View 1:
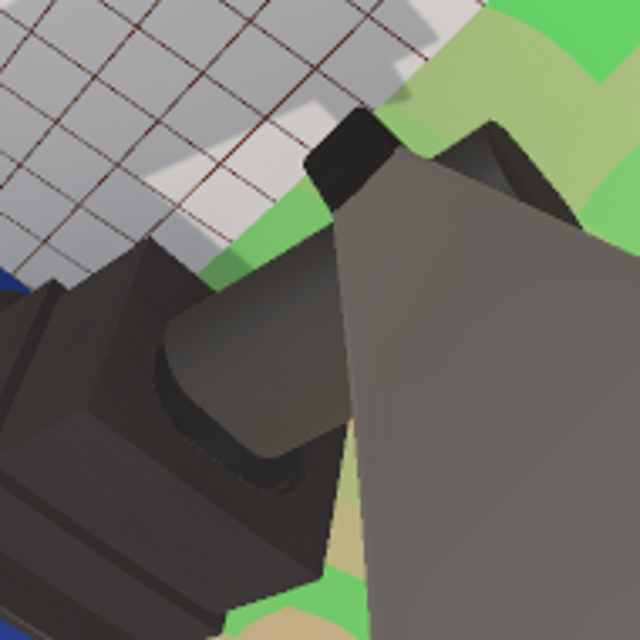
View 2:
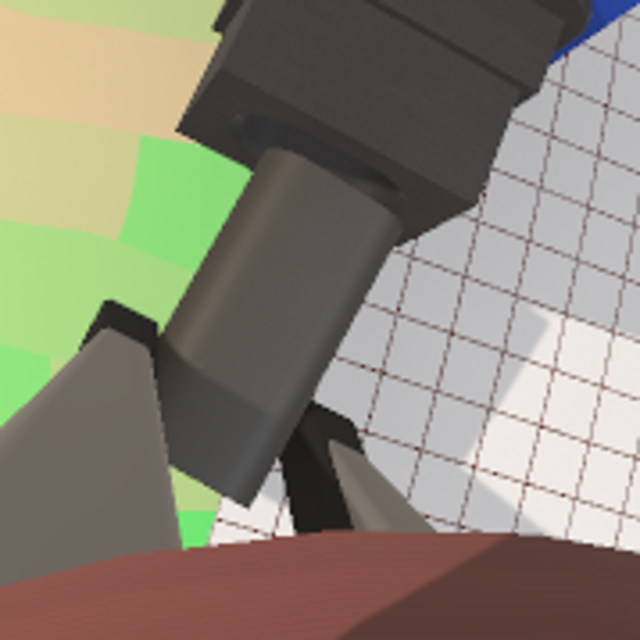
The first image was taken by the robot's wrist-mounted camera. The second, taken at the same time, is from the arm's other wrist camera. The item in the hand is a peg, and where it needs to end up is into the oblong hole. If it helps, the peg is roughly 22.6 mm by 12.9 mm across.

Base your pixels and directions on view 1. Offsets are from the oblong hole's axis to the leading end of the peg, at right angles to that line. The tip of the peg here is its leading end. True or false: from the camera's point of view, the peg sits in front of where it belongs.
True
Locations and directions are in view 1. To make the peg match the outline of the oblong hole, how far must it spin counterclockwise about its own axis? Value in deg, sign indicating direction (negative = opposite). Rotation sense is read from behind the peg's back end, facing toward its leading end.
+1
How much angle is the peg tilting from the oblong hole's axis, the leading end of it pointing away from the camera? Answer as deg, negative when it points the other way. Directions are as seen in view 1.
-7
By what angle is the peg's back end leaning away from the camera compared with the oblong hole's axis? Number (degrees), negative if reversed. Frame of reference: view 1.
+7
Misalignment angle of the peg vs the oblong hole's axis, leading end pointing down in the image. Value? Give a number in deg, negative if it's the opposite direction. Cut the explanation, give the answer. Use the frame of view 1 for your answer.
0
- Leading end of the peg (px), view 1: (227, 387)
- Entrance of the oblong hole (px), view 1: (235, 407)
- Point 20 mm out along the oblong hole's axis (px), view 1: (358, 343)
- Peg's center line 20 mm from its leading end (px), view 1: (361, 313)
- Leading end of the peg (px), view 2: (333, 190)
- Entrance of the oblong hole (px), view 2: (317, 165)
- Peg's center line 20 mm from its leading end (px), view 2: (266, 313)
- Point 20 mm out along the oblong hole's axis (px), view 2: (261, 290)
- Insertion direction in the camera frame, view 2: [0.42, -0.87, 0.24]
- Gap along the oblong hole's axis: 2.3 mm
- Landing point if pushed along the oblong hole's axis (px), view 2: (340, 176)
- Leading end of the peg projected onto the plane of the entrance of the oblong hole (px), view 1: (214, 394)
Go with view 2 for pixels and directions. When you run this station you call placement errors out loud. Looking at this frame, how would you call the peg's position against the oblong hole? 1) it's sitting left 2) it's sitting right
2
